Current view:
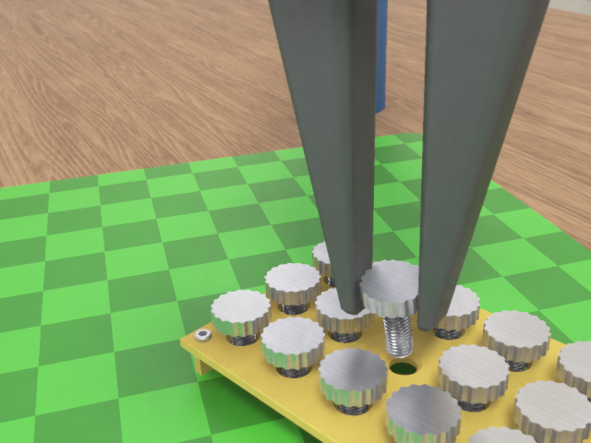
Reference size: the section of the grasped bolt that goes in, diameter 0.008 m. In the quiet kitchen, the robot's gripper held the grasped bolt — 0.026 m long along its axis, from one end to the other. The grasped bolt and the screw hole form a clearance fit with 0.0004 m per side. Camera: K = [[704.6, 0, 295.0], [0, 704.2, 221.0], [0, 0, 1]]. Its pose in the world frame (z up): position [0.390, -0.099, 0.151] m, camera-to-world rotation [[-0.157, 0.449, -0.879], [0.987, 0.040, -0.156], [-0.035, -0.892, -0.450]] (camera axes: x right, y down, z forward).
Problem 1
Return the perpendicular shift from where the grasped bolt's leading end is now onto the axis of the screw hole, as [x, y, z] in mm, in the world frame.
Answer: [0.0, 1.2, 0.0]
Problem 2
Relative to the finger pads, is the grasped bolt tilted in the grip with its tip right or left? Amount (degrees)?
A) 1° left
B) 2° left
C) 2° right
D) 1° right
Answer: B
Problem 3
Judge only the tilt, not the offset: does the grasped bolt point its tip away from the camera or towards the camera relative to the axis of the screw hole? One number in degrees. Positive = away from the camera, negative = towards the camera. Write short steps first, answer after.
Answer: If it were straight, the grasped bolt would be seen about 53° from end-on
It's seen about 46° from end-on
Its rear end leans 53 - 46 = 7° towards the camera, so its tip points away from the camera
So: +7
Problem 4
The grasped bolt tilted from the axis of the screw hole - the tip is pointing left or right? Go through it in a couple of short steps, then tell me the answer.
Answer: Tip at (399, 349)
20 mm back along its center line: (395, 298)
If it were straight, that would be at (402, 293)
The difference has a component of 6.5 px left
At about 3.51 px/mm, that's 6.5 / 3.51 = 1.9 mm
Its rear end leans asin(1.9 / 20) = 5° that way, so its tip points right
So: right
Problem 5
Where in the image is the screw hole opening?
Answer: (403, 363)
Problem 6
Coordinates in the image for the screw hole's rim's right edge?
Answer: (417, 364)
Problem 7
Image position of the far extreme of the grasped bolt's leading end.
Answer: (400, 340)
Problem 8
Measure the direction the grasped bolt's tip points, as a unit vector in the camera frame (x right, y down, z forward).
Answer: [0.15, 0.83, 0.54]
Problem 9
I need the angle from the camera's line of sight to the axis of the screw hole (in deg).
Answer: 52
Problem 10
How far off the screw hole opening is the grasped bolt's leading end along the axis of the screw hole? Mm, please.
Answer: 5.0 mm
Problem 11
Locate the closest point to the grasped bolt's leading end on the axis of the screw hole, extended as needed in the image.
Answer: (403, 349)
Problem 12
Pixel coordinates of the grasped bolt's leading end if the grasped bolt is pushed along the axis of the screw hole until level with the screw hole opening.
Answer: (399, 362)
